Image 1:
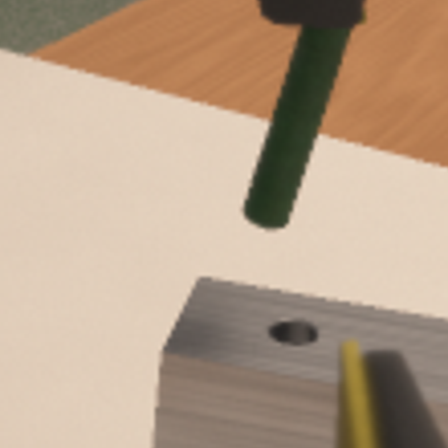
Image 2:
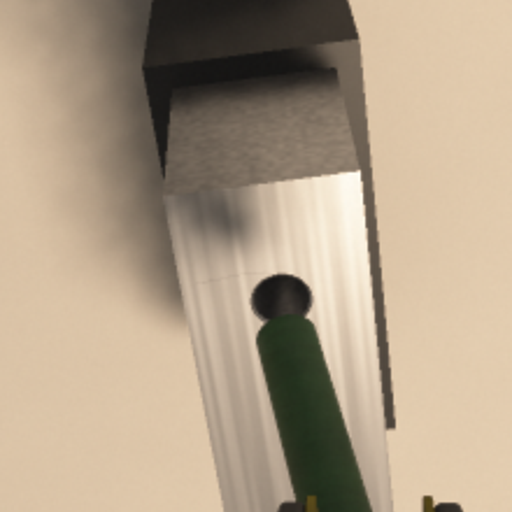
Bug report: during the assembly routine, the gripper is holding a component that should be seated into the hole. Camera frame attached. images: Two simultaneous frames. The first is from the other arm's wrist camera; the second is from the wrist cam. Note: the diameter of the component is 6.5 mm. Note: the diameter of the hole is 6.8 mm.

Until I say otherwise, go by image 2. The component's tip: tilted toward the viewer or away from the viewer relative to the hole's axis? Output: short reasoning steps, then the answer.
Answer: If it were straight, the component would be seen about 34° from end-on
It's seen about 44° from end-on
Its rear end leans 44 - 34 = 10° away from the viewer, so its tip points toward the viewer
Answer: Toward
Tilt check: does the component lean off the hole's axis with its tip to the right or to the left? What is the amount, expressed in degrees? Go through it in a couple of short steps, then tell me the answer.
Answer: Tip at (284, 332)
20 mm back along its center line: (325, 478)
If it were straight, that would be at (295, 454)
The difference has a component of 28.5 px to the right
At about 10.87 px/mm, that's 28.5 / 10.87 = 2.6 mm
Its rear end leans asin(2.6 / 20) = 7° that way, so its tip points to the left
Answer: 7° left
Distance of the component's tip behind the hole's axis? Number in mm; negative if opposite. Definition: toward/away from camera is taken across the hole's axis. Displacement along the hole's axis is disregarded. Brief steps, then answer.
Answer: Image 2: tip at (284, 332), hole at (281, 300)
Image 1: tip at (263, 221), hole at (293, 331)
Let g be the gap along the axis, d the offset away from image 2's camera, and s the offset to the right in image 2
s ≈ 0.1 mm
In image 2 it looks 3.4 mm out along the axis: 0.53 g + 0.85 d = 3.4
In image 1 it looks 14.1 mm out along the axis: 0.87 g - 0.09 d + 0.49 s = 14.1
Solving: g = 15.6 mm, d = -5.7 mm
Answer: -5.7
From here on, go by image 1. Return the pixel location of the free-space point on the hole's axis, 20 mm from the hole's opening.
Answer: (309, 200)
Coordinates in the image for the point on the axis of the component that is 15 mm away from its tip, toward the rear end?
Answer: (297, 119)
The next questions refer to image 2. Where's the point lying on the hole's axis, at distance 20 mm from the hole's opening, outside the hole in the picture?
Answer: (290, 402)
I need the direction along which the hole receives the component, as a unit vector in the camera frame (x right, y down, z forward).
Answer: [-0.04, -0.50, 0.87]
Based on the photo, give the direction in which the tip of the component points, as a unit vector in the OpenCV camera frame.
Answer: [-0.19, -0.63, 0.76]
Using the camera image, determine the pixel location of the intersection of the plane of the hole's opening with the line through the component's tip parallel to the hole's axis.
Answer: (278, 258)
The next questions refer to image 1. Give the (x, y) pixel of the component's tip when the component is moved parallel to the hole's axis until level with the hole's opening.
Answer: (252, 322)
